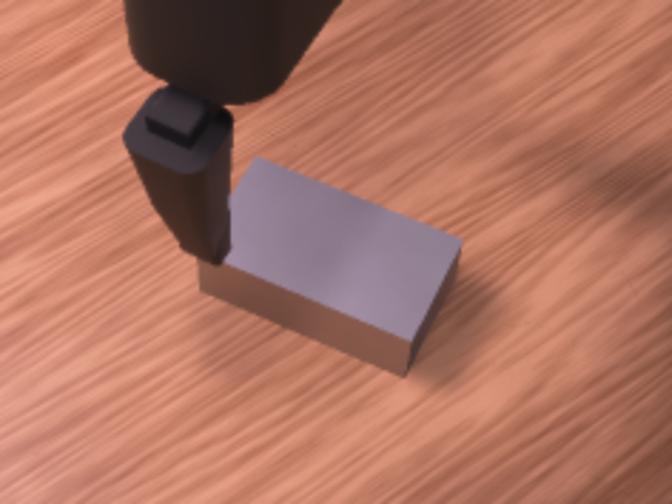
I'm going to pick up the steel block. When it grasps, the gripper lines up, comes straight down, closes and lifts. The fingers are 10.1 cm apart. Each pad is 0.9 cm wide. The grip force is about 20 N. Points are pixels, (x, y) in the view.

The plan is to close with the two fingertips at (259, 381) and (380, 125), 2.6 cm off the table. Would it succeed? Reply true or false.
false
